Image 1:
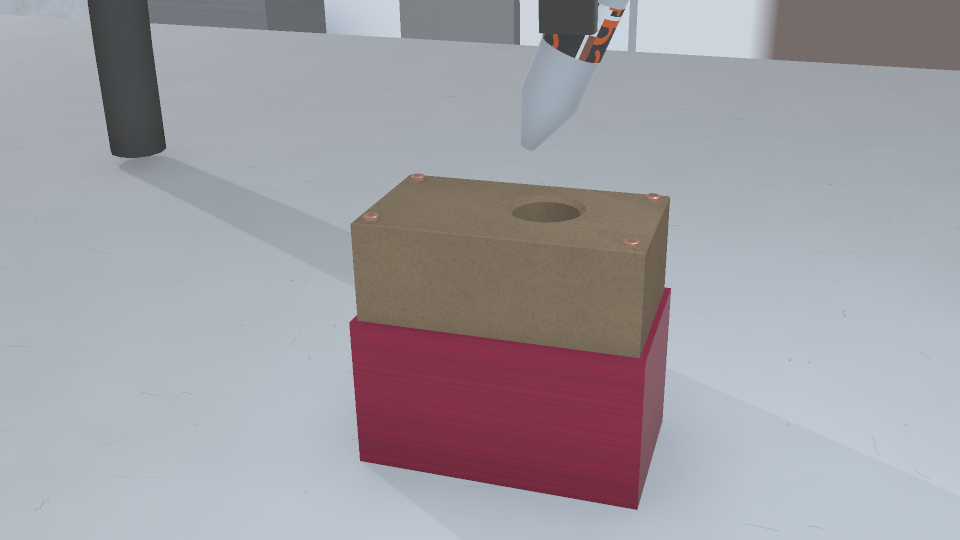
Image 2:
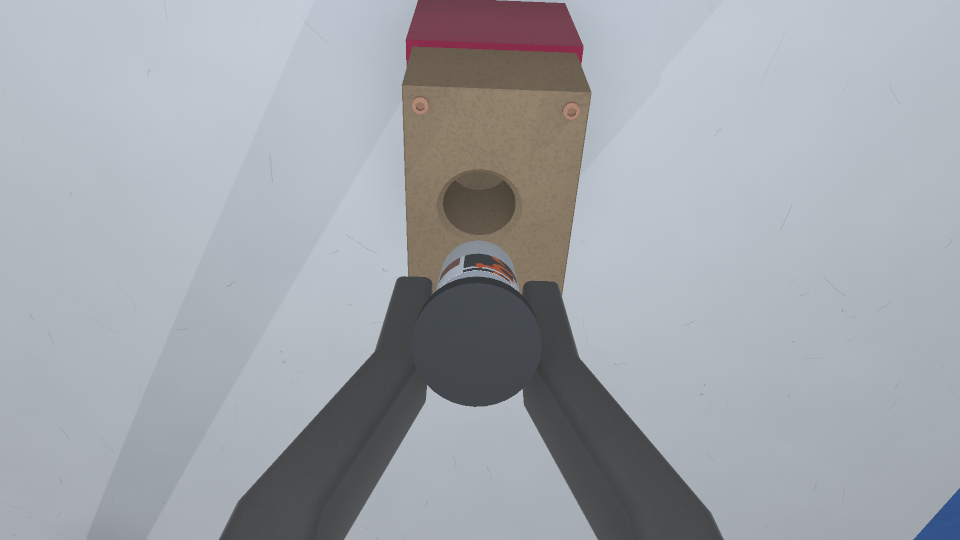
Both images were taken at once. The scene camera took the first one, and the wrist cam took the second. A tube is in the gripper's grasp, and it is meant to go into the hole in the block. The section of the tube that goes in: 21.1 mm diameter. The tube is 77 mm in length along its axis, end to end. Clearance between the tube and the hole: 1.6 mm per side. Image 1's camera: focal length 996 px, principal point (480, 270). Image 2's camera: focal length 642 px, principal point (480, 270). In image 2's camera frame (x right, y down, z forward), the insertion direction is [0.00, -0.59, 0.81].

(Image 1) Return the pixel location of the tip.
(527, 146)
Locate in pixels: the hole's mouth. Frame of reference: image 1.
(546, 208)
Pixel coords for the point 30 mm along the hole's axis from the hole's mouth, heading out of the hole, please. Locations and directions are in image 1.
(547, 126)
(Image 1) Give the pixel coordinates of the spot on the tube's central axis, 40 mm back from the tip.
(574, 42)
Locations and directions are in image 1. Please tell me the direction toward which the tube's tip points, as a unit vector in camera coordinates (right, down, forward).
[-0.36, 0.81, 0.47]
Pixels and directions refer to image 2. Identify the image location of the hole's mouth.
(479, 207)
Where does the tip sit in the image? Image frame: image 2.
(478, 263)
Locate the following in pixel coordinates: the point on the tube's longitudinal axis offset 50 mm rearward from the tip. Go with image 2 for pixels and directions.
(477, 307)
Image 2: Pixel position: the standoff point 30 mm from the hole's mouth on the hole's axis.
(479, 259)
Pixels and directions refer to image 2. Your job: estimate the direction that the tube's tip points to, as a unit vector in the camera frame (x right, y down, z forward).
[0.00, -0.22, 0.98]
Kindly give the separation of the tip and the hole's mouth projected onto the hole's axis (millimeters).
22 mm
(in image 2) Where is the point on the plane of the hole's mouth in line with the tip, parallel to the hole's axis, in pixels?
(478, 225)
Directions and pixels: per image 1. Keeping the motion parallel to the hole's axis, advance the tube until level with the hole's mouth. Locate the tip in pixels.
(527, 206)
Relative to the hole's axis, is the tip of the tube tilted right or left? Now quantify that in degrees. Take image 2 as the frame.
0°
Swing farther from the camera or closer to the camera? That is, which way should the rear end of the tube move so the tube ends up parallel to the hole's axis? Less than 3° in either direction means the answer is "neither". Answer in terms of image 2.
farther
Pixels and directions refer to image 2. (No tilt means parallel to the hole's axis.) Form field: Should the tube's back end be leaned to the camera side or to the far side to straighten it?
The back end should be leaned 23° to the far side.
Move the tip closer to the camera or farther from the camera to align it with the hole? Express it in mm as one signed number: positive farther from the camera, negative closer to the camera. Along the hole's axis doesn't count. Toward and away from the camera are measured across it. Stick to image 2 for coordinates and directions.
-7
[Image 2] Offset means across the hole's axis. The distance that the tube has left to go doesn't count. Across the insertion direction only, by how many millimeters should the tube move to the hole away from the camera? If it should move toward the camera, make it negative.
-7 mm
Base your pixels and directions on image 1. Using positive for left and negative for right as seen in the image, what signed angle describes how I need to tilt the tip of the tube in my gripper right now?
-23°
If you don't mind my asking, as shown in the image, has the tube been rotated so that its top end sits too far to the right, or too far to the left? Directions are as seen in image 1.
Its top end sits 23° too far to the right.
